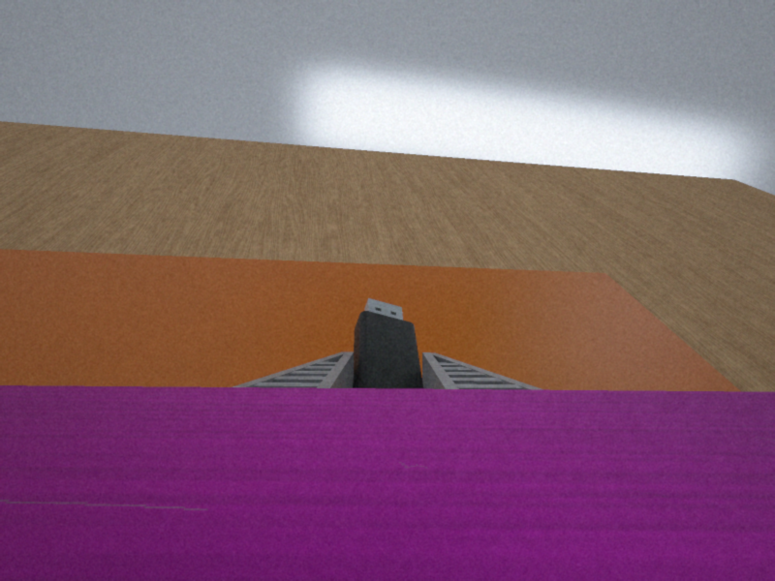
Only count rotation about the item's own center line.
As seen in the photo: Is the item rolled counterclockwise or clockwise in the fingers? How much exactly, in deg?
clockwise, 18°

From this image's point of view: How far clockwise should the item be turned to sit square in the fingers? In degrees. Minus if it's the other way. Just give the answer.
-18

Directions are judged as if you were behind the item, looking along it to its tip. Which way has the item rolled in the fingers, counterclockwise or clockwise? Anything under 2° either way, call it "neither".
clockwise

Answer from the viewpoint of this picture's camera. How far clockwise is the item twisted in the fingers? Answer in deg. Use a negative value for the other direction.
18
